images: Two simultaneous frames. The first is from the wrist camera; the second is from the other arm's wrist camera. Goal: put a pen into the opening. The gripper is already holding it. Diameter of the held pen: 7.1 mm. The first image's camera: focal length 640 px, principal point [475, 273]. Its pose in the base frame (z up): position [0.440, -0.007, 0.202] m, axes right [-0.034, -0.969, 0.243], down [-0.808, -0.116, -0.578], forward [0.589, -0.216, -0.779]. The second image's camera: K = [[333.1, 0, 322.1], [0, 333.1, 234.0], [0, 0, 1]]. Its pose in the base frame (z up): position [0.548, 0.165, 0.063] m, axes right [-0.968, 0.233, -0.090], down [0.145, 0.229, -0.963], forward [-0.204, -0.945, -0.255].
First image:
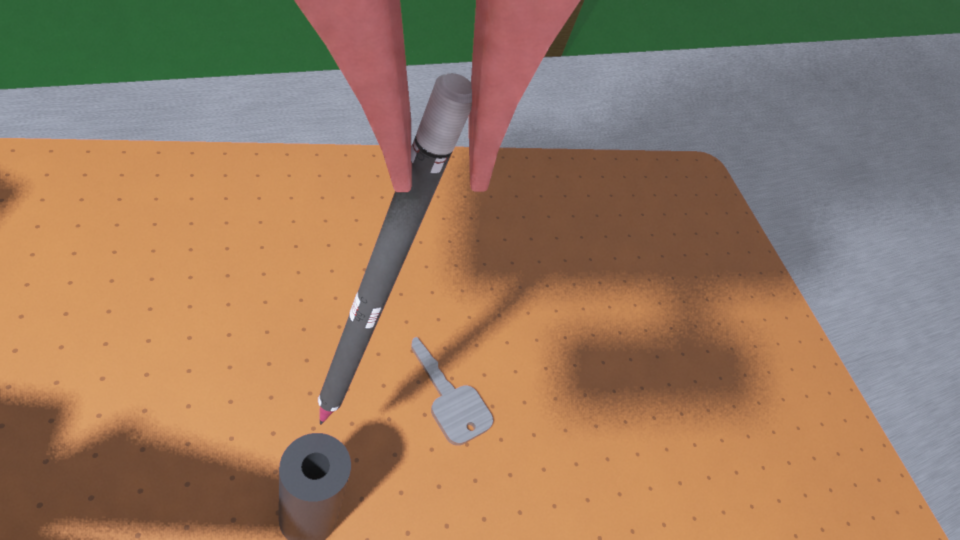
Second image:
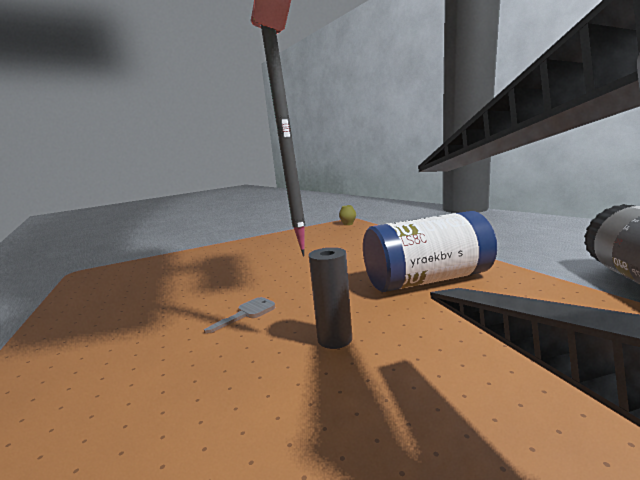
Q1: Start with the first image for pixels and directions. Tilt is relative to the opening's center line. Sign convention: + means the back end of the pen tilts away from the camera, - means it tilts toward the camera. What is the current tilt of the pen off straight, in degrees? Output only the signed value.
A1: +2
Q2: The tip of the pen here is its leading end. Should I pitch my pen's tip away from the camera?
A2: Yes.
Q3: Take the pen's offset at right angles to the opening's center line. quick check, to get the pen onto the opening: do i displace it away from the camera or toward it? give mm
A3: toward the camera, 13.5 mm
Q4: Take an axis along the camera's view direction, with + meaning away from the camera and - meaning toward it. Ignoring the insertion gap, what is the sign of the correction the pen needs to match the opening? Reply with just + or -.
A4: -
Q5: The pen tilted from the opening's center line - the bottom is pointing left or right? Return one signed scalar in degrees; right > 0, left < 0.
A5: -6
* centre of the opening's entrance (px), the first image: [315, 466]
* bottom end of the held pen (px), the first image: [320, 423]
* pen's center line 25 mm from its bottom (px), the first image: [335, 388]
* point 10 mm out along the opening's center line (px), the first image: [317, 454]
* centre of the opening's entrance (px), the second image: [327, 253]
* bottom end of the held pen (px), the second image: [303, 256]
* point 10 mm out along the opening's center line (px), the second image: [325, 235]
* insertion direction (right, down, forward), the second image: [0.09, 0.96, 0.26]
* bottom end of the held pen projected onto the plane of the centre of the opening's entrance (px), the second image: [303, 256]
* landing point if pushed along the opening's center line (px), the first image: [320, 424]
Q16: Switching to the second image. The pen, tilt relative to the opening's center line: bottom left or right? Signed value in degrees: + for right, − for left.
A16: 3
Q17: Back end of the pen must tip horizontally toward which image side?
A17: Right
